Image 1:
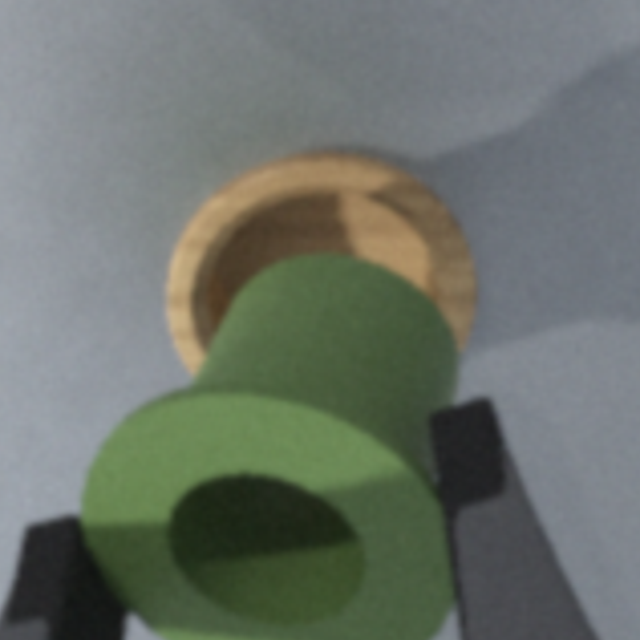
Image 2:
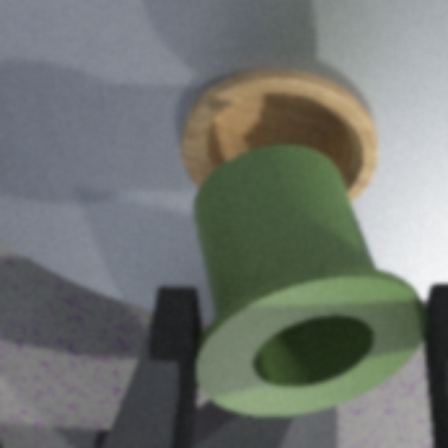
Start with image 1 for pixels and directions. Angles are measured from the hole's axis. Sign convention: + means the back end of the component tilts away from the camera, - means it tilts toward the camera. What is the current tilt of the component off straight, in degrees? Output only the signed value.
+2

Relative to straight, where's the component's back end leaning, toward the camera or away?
It's leaning away from the camera.

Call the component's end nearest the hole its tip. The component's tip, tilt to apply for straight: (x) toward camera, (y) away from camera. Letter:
y

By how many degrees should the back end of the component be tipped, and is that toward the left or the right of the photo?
16°, toward the right.

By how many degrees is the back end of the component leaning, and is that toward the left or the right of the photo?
16°, toward the left.

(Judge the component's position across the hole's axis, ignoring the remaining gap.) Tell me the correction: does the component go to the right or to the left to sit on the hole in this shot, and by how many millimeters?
To the left, 1.2 millimeters

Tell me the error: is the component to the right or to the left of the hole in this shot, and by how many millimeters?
To the right, 1.2 millimeters

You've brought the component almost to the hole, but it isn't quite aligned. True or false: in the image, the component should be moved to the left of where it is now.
True
